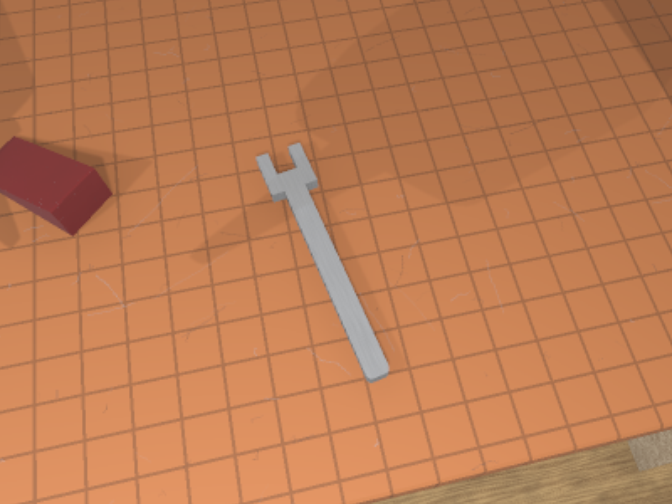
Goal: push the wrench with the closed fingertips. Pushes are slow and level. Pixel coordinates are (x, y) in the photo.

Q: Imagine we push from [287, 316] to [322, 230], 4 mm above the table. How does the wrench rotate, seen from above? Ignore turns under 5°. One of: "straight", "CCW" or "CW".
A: straight
